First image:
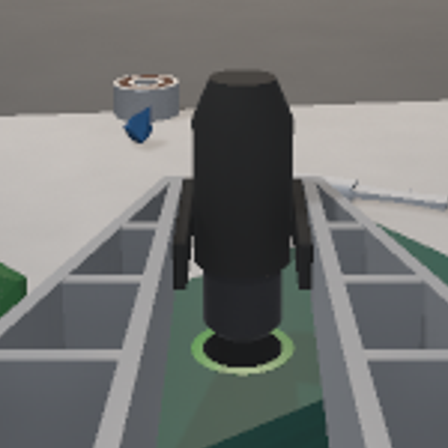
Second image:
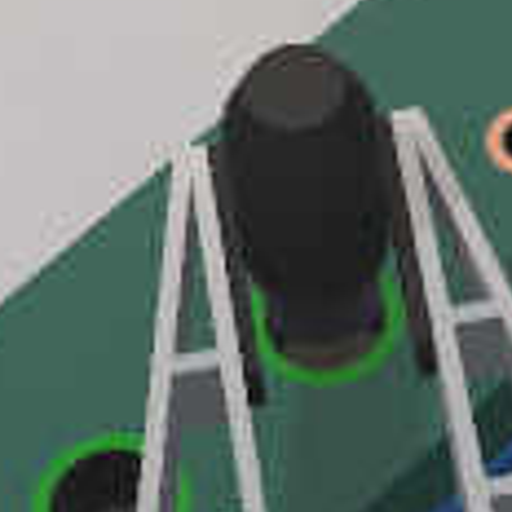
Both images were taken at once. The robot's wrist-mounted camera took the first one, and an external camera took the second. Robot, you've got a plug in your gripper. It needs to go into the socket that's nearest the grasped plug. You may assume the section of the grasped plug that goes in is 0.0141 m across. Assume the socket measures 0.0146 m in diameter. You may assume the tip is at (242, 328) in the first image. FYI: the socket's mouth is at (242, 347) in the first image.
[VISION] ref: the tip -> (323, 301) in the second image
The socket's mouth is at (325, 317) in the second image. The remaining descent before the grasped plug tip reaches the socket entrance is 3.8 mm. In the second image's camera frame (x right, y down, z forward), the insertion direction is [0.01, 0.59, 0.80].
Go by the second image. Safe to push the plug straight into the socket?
Yes. It's lined up and straight, so slide it straight in.
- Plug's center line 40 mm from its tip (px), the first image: (242, 115)
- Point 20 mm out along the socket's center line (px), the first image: (241, 245)
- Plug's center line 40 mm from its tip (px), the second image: (299, 118)
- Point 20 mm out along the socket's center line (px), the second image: (312, 230)
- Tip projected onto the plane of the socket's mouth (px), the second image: (325, 317)
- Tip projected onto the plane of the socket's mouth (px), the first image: (242, 347)
